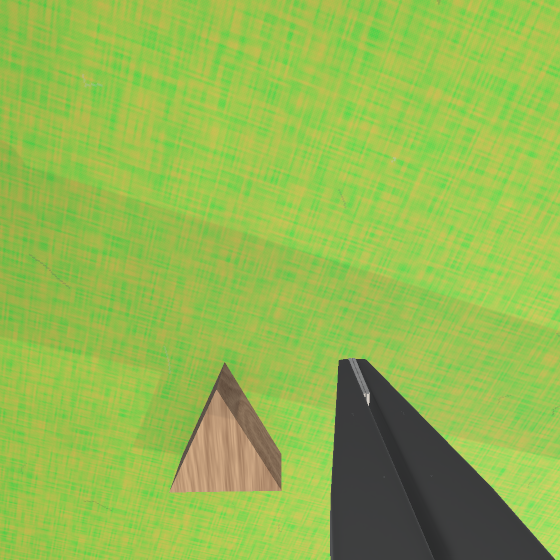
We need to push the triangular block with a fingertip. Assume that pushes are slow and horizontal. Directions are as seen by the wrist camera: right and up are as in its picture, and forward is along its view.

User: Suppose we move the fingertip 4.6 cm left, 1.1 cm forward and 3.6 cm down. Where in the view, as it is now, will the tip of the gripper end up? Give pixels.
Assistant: (230, 448)

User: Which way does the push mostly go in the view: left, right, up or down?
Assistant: left

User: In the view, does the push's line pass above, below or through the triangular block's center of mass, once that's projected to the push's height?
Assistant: Through it

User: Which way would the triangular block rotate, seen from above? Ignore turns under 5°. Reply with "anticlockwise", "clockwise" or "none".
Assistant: none

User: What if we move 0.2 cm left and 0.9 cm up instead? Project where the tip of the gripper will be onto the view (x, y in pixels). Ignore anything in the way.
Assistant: (345, 339)

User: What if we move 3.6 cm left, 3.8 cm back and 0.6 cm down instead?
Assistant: (239, 428)
